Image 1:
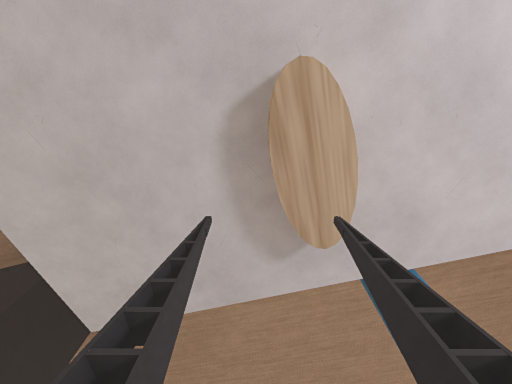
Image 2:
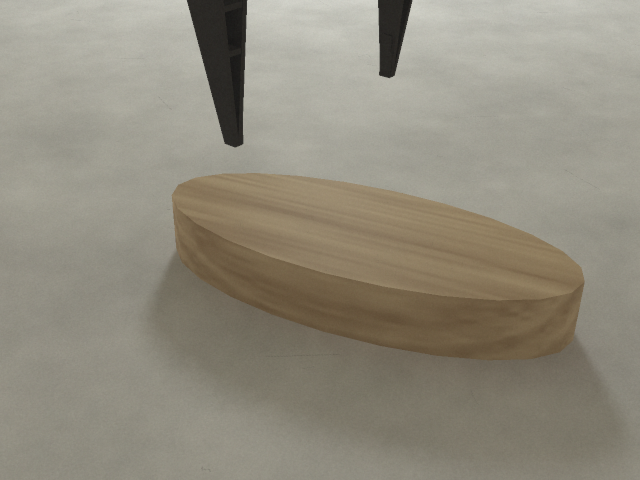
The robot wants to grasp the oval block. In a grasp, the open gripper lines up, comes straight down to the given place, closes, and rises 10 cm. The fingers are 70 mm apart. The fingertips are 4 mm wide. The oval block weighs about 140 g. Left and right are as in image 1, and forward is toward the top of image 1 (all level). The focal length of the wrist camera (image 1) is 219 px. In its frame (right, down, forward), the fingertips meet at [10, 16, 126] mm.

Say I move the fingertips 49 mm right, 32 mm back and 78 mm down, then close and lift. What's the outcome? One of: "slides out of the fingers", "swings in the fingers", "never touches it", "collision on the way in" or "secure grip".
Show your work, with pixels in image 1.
Open fingertips: [281, 205] and [353, 205]
Their height above the table: 11 mm
Way in: clear.
The fingers overlap it by 14 mm from their tips.
Width at the pads: 61 mm
Once gripped, the pads press on it about 15° from head-on.
Weight: about 140 g
Center of mass: [311, 165], 42 mm horizontally from the middle of where it's gripped
The pads can hold that.
Answer: secure grip
